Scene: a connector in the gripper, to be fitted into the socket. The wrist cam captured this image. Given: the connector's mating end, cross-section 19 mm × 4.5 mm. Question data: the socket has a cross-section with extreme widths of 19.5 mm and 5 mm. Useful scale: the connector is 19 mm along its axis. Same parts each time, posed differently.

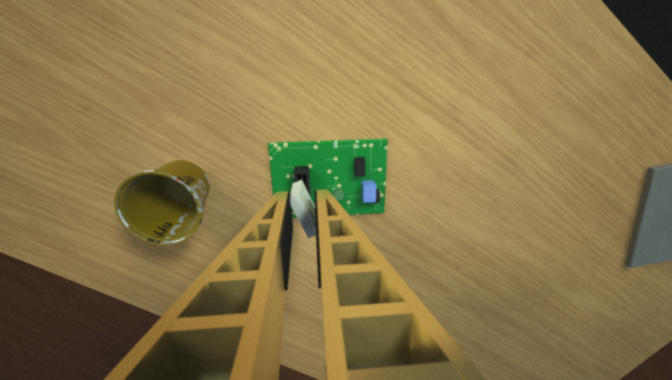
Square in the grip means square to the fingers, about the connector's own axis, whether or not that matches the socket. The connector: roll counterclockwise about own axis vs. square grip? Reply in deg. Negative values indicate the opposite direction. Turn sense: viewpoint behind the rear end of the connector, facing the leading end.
+21.4

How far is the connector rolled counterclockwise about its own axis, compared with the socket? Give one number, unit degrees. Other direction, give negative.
+21.3

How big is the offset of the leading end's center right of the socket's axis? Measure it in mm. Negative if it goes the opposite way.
+1.7

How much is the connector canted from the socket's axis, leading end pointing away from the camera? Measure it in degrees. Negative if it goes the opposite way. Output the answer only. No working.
-0.7

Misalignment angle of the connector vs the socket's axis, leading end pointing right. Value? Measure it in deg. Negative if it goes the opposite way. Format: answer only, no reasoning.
+2.2

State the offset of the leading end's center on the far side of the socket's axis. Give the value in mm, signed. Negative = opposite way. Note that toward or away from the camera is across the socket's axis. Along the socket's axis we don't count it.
-1.3
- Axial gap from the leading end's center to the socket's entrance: 10.4 mm

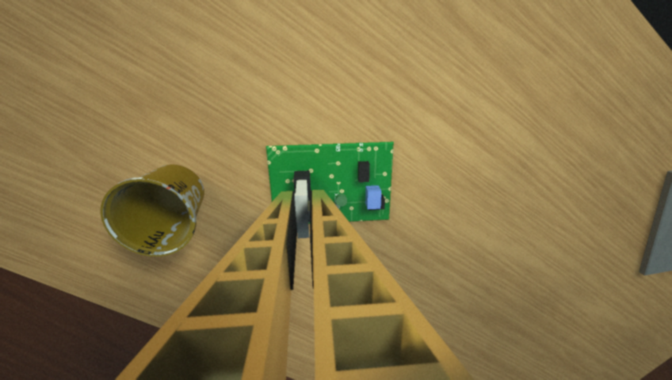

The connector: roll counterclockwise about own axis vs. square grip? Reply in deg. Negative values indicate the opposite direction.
0.0

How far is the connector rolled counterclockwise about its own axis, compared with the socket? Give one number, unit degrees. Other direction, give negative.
0.0

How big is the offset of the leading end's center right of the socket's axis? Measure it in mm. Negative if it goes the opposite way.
0.0

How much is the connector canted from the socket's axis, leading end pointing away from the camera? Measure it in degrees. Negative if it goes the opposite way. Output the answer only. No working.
0.0

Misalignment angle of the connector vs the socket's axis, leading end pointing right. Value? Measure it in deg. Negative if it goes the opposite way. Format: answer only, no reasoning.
0.0

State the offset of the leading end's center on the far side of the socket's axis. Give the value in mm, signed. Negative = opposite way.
-0.2
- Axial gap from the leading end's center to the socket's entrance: 0.2 mm

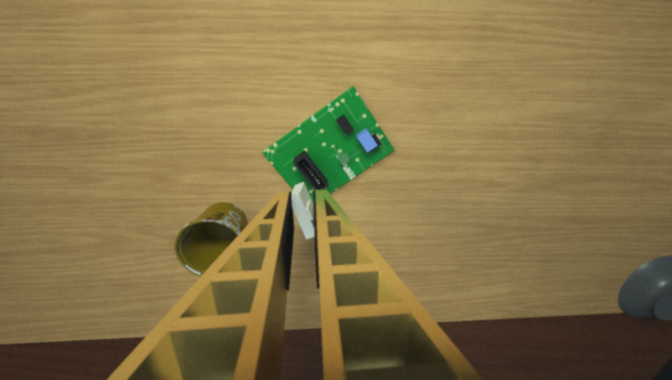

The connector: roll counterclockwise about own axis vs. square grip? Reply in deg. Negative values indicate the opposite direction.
+19.1

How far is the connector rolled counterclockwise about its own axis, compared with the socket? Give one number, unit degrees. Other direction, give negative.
-14.7

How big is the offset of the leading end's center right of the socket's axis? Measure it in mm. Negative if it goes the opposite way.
-2.0

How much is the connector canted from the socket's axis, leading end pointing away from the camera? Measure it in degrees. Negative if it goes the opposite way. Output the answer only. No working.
+4.3

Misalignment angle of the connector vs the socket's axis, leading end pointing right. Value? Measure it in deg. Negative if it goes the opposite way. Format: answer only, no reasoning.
+5.4

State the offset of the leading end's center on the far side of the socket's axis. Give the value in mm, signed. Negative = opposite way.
+4.5
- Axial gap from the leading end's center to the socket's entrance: 24.3 mm

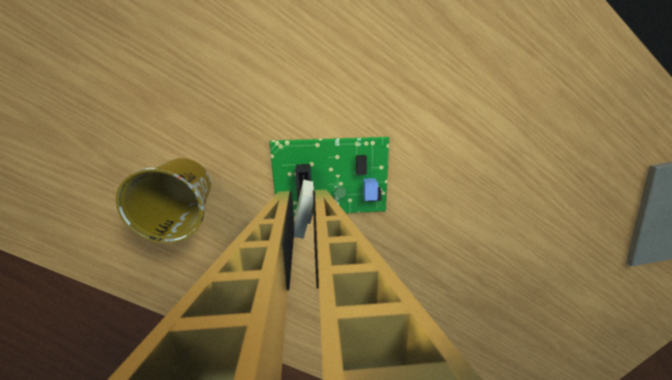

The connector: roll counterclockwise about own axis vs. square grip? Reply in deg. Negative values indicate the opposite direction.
-15.5

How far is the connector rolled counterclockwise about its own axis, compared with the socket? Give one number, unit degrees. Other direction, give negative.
-15.5

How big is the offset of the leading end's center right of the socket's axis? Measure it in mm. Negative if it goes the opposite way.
0.0

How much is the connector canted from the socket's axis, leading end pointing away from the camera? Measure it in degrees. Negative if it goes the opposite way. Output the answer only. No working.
0.0

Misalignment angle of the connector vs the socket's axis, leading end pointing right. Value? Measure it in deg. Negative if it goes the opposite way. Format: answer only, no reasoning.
0.0

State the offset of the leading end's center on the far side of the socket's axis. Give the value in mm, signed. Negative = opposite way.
0.0
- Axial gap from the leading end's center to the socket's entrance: 10.5 mm

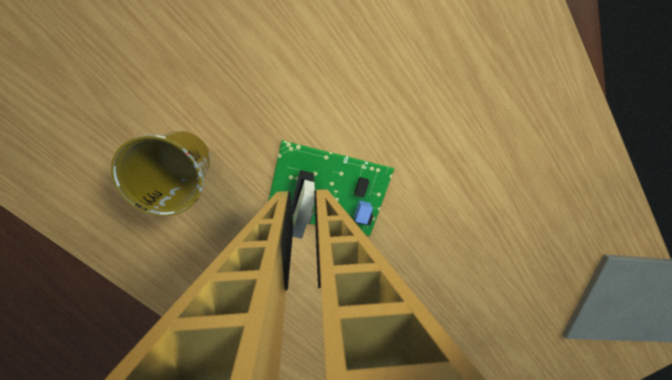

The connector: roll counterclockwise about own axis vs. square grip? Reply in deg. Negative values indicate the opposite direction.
-19.3

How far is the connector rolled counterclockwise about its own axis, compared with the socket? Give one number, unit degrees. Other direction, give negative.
-2.8

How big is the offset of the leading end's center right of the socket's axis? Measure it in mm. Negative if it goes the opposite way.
+1.0

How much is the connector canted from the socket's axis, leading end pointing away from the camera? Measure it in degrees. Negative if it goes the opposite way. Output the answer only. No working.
0.0

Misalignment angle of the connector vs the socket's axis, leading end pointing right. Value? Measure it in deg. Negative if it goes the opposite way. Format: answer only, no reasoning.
0.0

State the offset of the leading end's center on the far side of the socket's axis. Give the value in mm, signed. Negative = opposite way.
-3.6
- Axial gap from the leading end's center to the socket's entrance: 10.2 mm

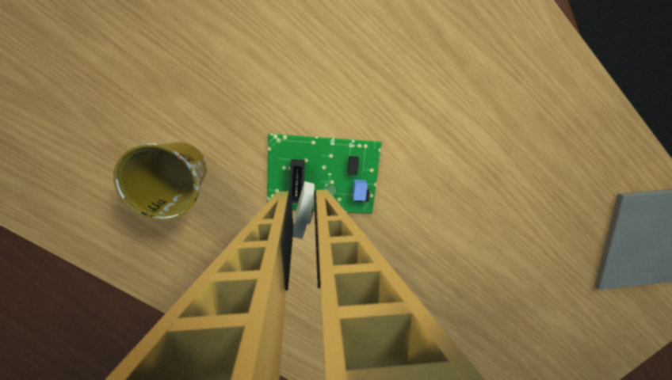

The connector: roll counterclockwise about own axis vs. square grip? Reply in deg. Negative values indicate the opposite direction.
-18.7

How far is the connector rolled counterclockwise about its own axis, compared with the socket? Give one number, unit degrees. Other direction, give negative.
-12.7

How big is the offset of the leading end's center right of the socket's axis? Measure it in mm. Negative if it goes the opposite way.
+4.1

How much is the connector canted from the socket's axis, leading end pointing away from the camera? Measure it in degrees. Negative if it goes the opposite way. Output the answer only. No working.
0.0

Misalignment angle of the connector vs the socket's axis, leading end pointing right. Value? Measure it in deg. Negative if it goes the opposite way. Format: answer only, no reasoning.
0.0

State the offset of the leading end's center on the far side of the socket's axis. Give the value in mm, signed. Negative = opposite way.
+2.0
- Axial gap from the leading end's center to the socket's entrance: 18.6 mm

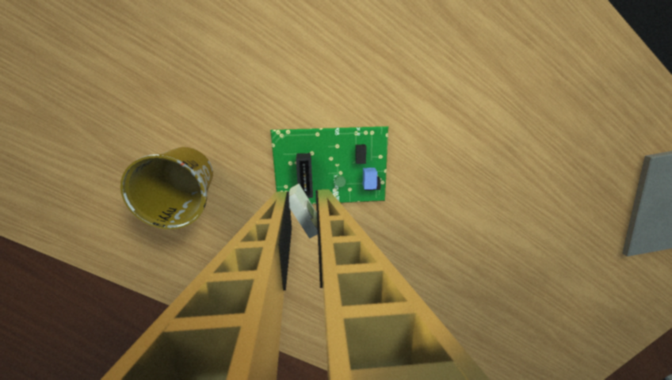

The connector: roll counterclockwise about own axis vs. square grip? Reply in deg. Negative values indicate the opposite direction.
+27.5

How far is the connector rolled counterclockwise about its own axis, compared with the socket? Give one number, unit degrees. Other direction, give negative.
+27.7

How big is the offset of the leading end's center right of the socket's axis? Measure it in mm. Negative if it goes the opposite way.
+0.6

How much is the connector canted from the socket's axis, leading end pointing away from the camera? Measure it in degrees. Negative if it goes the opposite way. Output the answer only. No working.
+6.6

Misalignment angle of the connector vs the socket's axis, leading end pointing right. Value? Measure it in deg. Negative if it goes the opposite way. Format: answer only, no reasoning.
+3.3

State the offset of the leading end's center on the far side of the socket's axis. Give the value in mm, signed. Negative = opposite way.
+6.1
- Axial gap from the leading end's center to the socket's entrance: 15.9 mm

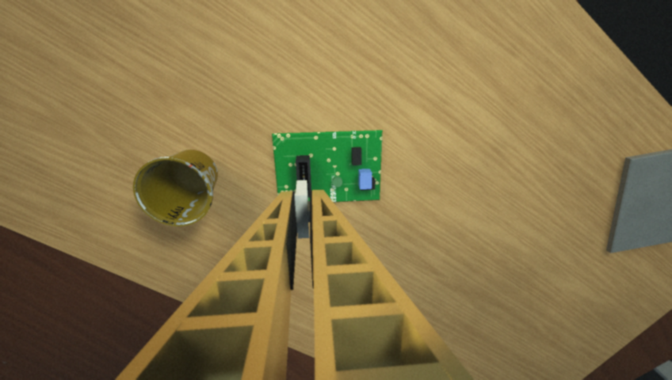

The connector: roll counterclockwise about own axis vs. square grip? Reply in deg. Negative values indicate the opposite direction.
0.0

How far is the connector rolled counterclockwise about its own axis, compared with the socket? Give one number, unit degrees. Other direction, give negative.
0.0

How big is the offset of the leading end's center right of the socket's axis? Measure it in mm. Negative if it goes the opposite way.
0.0

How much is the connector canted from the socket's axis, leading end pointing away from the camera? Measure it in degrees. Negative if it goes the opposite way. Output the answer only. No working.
0.0

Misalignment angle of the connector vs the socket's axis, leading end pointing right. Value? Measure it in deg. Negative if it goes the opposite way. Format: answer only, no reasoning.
0.0

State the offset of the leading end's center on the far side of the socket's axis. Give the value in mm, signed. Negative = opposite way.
0.0
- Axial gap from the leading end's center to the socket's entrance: 26.0 mm
